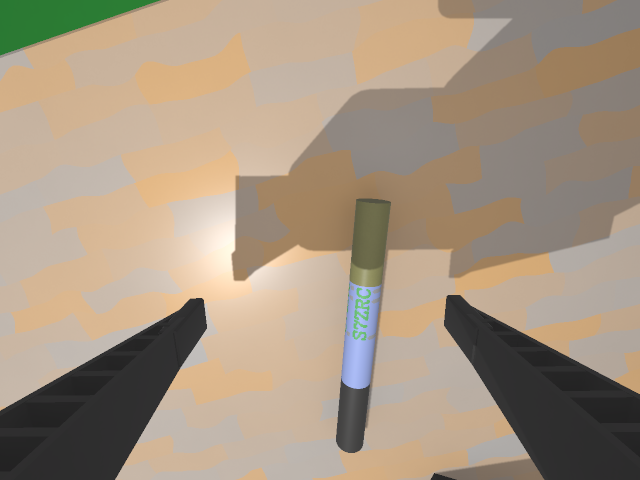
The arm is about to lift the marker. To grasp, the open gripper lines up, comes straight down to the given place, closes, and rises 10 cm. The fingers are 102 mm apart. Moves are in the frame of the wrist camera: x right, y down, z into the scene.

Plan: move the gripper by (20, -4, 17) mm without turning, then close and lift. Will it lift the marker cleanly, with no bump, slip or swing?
No

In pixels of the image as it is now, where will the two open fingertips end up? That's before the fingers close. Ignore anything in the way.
(259, 296) and (471, 294)

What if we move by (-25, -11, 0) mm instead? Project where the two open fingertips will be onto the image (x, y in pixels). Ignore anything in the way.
(148, 288) and (386, 284)

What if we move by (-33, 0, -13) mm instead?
(110, 321) and (373, 318)

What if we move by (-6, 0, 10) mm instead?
(201, 308) and (423, 305)
